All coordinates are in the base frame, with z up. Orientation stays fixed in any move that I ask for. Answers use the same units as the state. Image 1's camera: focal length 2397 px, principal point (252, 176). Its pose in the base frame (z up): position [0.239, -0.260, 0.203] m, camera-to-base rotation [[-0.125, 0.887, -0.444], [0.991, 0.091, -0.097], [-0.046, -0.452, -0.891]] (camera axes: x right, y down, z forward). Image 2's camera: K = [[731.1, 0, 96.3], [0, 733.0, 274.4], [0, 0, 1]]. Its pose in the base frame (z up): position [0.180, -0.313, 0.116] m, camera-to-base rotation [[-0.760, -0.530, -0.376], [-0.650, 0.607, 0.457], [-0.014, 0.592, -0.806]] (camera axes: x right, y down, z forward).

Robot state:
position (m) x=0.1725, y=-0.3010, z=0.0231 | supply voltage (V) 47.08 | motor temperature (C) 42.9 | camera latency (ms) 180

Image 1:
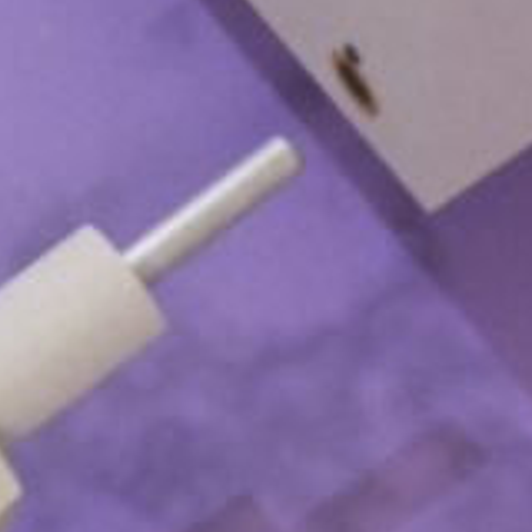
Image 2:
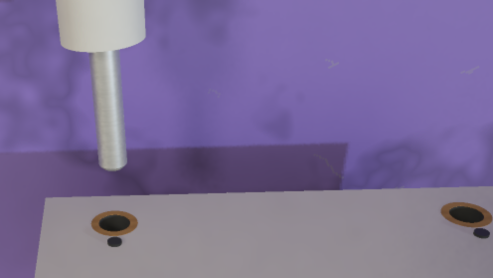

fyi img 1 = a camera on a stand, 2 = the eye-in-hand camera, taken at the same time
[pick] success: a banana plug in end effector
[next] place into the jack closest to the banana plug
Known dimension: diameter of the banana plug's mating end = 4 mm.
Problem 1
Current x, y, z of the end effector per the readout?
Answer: x=0.1725, y=-0.3010, z=0.0231
